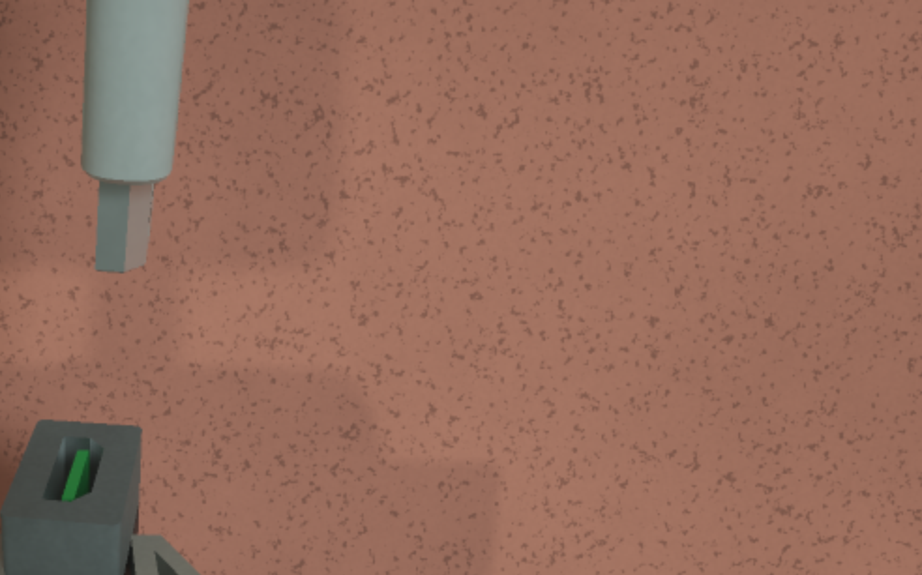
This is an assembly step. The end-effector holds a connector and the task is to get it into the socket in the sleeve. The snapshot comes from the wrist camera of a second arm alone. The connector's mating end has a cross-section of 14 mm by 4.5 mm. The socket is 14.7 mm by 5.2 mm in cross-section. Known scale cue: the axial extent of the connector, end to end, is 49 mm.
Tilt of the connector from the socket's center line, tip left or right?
Left
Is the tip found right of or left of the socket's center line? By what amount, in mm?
Right, 5.0 mm
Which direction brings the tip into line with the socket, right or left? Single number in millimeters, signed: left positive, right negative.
5.0
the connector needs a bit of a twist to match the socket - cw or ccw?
cw
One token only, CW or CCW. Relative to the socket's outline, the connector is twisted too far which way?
CCW
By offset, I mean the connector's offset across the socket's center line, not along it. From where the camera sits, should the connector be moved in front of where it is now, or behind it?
behind
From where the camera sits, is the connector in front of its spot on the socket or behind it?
in front
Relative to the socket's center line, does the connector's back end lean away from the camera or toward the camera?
Toward
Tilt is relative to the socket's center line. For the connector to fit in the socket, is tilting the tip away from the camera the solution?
No
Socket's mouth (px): [75, 467]
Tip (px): [124, 243]
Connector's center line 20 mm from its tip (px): [140, 12]
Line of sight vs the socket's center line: 60°
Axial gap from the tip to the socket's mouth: 27.2 mm
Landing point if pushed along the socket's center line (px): [119, 486]
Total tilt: 5°
